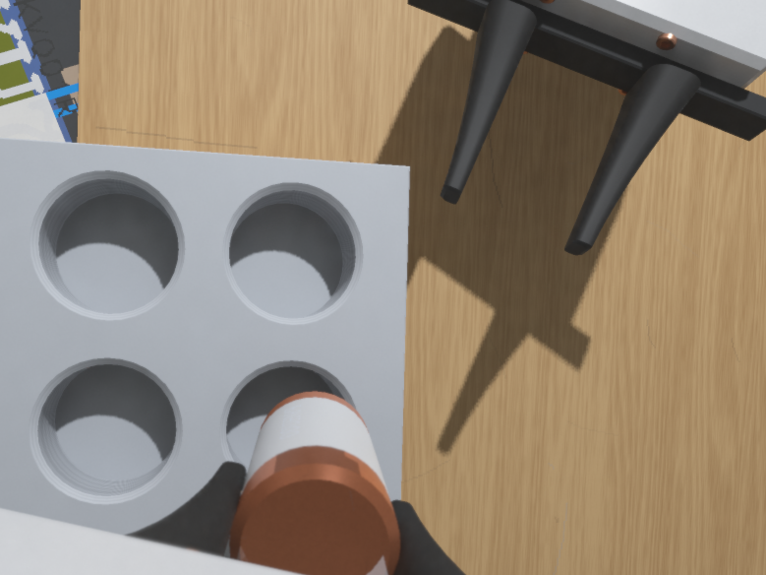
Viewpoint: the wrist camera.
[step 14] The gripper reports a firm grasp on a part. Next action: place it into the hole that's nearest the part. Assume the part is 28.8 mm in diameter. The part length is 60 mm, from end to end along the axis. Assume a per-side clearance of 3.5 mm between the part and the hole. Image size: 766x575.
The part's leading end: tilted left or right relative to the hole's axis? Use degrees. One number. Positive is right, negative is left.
8.5

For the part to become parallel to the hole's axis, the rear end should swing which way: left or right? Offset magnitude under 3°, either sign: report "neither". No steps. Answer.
right

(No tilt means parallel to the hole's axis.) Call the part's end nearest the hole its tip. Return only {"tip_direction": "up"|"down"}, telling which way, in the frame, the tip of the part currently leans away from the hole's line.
{"tip_direction": "up"}

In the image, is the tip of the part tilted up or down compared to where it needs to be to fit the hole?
up

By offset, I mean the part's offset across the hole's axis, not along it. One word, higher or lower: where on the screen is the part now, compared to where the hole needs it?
lower

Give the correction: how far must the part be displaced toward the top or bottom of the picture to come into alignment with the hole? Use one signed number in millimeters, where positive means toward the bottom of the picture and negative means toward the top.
-1.3 mm

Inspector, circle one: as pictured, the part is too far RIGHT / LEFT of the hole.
Right

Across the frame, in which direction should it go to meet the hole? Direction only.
left

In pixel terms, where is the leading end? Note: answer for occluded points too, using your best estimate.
(313, 444)

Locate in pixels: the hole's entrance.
(290, 430)

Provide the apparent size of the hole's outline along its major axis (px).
128 px

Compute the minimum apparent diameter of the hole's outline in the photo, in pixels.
124 px

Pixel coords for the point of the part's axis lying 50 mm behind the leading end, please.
(314, 525)

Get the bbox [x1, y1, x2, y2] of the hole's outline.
[226, 367, 352, 493]

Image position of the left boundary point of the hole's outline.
(226, 432)

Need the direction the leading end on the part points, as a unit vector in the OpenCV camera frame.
[-0.03, -0.16, 0.99]

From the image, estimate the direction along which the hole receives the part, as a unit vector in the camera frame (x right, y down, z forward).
[-0.18, -0.04, 0.98]

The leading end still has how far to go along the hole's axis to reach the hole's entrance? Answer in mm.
Can't tell exactly from nearly end-on: roughly 10 to 29 mm. A side view would settle it.

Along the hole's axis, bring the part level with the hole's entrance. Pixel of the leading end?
(305, 434)
